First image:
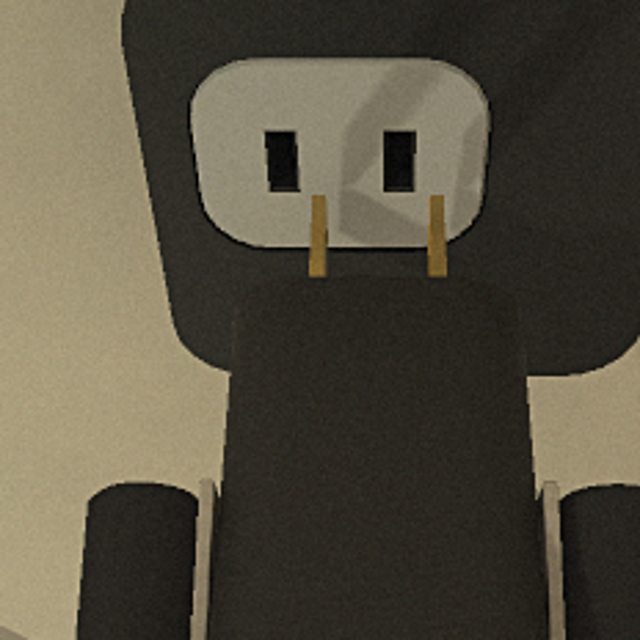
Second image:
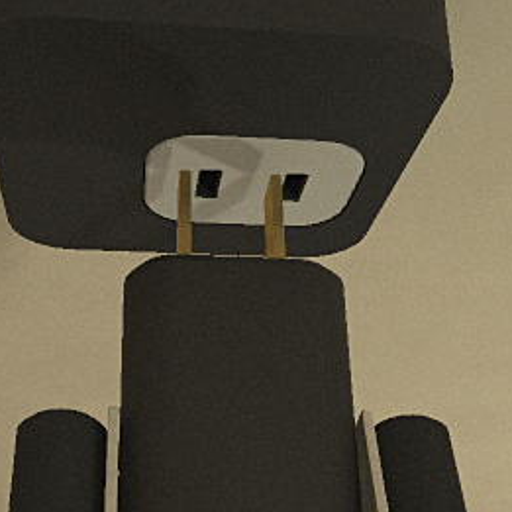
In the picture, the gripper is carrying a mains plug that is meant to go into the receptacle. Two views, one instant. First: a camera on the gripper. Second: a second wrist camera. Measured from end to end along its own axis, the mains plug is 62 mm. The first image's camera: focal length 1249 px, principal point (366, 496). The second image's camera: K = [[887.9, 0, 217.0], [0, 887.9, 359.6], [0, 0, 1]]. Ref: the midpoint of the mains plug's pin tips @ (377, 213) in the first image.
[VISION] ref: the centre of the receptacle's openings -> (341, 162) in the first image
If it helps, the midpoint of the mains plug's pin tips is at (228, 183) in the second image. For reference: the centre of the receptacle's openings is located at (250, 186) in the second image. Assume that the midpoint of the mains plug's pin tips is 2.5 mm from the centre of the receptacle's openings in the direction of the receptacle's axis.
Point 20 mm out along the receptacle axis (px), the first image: (336, 291)
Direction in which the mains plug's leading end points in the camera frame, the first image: [0.00, -0.85, 0.53]
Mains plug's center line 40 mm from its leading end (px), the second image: (234, 452)
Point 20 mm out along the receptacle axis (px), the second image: (254, 310)
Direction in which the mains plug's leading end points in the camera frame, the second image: [-0.02, -0.92, 0.39]
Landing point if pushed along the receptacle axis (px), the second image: (228, 167)
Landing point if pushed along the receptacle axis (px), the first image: (377, 197)

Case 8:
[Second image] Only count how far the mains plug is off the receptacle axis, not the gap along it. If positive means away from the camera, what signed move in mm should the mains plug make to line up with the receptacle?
+5 mm

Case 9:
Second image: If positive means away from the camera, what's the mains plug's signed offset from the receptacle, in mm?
-5 mm

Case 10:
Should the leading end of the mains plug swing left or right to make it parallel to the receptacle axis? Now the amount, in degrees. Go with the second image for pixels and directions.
0°

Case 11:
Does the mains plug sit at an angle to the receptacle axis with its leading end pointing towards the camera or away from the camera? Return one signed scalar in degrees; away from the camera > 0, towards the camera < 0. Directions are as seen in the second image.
4

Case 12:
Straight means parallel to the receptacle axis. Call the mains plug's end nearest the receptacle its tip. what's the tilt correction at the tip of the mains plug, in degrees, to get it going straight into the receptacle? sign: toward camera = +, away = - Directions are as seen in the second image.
+4°

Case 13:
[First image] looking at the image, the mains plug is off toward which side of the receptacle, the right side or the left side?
the right side

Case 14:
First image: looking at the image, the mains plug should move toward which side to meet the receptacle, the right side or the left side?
the left side
